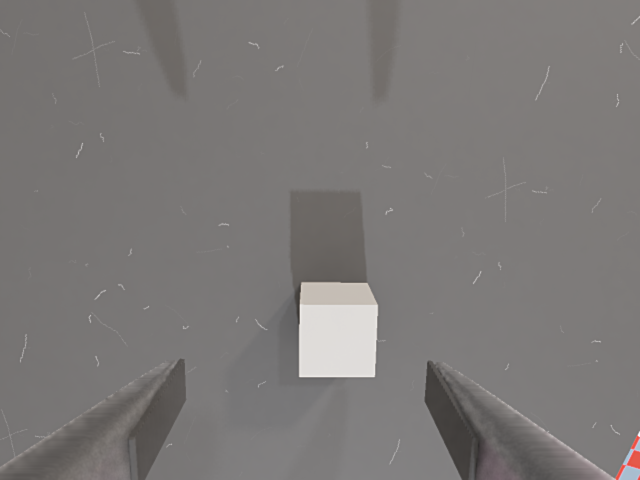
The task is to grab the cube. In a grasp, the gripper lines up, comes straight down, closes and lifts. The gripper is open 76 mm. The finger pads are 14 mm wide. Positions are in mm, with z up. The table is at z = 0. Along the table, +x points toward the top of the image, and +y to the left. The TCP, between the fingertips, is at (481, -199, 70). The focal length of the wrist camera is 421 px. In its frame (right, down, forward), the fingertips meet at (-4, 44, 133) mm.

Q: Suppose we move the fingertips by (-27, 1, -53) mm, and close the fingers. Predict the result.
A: A finger catches its edge, and pushes it aside.
